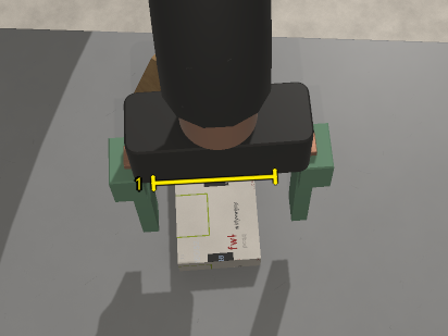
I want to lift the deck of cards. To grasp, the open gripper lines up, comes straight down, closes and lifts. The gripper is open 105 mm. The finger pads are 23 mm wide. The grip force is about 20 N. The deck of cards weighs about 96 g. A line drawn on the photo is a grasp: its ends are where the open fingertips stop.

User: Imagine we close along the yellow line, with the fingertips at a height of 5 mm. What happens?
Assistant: It's held firmly, and lifts cleanly.
